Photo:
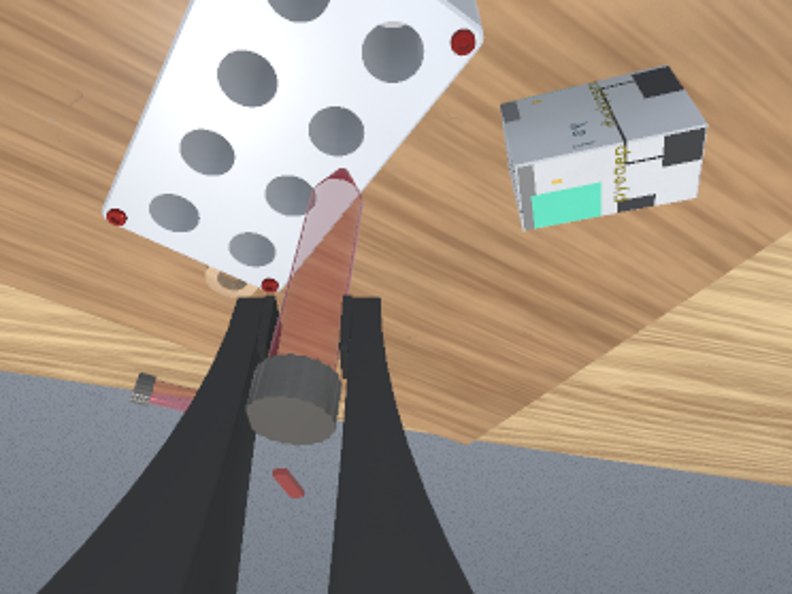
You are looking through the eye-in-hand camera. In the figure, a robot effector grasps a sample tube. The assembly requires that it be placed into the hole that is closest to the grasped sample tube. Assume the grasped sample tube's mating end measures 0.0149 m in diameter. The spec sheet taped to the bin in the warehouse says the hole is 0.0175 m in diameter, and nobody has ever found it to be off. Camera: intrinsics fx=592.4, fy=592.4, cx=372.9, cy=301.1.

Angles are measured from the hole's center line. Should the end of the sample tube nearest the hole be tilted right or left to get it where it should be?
left

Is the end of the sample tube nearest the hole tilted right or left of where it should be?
right

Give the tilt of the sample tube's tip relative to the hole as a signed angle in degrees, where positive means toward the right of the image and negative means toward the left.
+4°

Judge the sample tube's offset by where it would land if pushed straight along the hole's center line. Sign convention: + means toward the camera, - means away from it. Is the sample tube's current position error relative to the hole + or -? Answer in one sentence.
The error is -.

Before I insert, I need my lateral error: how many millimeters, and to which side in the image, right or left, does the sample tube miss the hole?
3.2 mm, right
